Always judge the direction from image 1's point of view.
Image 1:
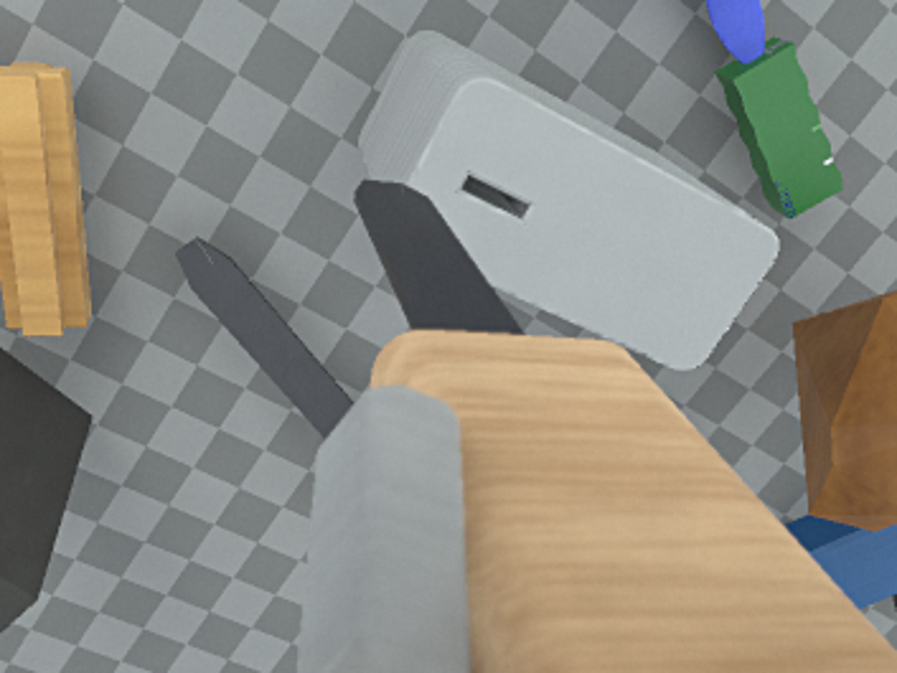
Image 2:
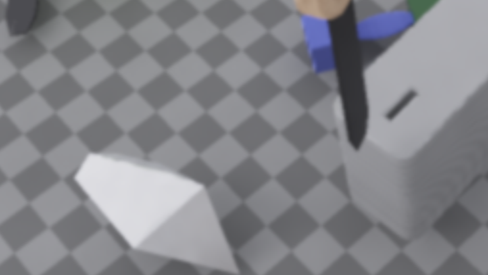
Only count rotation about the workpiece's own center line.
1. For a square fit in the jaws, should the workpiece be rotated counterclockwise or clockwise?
clockwise

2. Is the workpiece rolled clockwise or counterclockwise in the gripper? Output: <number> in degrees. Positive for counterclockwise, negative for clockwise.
+20
